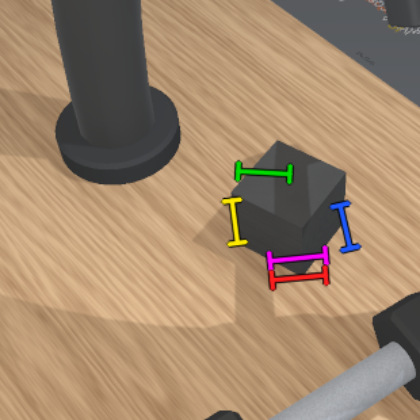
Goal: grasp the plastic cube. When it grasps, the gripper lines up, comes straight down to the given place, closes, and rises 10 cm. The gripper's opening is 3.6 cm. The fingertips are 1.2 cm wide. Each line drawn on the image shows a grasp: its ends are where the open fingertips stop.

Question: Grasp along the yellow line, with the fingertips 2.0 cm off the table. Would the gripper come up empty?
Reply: Yes
